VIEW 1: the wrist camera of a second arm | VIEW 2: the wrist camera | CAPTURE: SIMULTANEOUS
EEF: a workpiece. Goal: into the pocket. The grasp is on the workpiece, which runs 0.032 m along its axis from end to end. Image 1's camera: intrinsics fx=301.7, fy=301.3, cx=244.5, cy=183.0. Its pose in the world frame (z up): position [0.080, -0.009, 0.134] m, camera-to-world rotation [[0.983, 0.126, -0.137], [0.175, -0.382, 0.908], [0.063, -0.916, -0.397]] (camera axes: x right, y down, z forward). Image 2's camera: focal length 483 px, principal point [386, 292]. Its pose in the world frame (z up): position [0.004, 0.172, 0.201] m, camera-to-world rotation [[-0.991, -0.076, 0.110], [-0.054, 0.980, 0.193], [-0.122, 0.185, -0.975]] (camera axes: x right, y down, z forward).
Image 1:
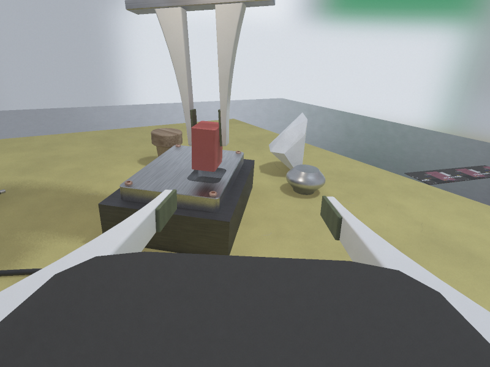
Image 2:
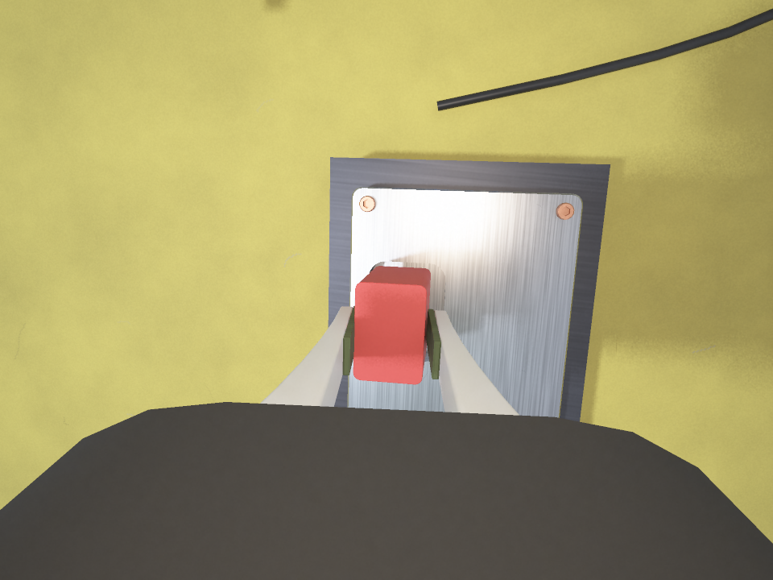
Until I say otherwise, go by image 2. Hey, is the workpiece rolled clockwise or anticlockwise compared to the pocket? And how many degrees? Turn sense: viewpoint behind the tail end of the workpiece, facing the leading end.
0°
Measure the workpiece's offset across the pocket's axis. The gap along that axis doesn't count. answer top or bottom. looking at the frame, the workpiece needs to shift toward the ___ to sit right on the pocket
bottom
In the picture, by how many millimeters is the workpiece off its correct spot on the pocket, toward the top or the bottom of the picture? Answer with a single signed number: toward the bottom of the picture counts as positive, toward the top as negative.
-4 mm
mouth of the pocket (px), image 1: [207, 174]
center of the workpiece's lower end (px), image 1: [207, 165]
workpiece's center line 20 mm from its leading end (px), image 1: [207, 140]
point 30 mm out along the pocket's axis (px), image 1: [208, 137]
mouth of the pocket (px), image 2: [405, 312]
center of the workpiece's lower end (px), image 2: [400, 307]
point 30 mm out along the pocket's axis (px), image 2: [396, 336]
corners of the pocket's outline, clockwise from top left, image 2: [368, 260], [446, 264], [440, 362], [366, 357]
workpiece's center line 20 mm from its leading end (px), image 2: [393, 323]
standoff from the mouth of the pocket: 9 mm
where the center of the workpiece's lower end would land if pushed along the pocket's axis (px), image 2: [403, 301]
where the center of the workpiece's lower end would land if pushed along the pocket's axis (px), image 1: [207, 175]
